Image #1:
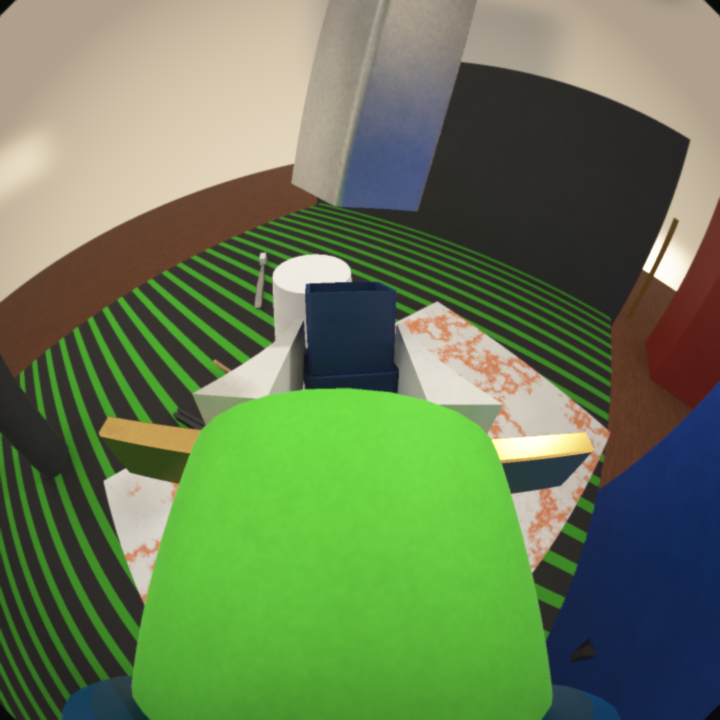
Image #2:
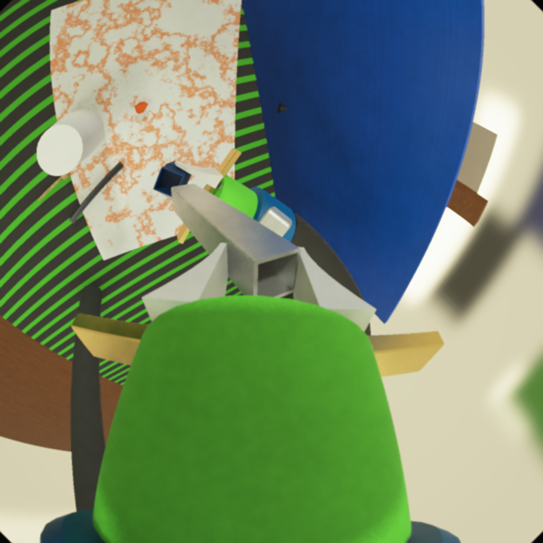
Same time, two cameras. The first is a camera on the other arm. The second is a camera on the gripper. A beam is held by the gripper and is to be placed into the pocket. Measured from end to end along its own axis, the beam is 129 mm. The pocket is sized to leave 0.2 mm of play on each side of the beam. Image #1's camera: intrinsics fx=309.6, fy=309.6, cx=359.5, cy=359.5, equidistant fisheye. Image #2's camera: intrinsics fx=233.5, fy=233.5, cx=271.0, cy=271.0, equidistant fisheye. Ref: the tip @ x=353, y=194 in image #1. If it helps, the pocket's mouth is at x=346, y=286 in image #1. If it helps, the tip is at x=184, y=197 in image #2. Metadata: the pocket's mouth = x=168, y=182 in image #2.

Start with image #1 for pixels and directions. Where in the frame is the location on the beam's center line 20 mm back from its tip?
x=374, y=101
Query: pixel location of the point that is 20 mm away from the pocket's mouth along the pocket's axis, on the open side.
x=346, y=214
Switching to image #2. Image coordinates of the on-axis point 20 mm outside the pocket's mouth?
x=162, y=186
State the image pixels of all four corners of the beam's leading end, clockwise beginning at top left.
x=171, y=187, x=195, y=183, x=196, y=206, x=173, y=211
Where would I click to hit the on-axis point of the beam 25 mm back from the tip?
x=192, y=204
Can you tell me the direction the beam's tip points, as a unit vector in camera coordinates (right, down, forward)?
[-0.56, -0.48, 0.68]
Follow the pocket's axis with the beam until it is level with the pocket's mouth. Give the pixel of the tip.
x=188, y=191
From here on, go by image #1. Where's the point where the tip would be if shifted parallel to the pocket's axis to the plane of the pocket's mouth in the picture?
x=353, y=298
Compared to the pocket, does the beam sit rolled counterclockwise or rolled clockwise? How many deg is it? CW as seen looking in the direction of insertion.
27° counterclockwise
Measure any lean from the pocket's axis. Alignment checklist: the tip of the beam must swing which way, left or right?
right
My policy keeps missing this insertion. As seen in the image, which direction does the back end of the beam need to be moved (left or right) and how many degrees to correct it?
Left, 11 degrees
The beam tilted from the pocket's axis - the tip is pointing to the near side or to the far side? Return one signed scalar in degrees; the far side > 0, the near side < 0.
21
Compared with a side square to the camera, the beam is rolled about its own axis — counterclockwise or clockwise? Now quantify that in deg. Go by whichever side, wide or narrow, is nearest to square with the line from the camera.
35° counterclockwise
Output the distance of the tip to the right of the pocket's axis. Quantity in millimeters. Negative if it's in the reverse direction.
1.6
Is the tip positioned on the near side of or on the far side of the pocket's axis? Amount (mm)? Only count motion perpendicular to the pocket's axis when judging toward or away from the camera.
20.5 mm to the near side
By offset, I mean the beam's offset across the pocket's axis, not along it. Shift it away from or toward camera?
Away
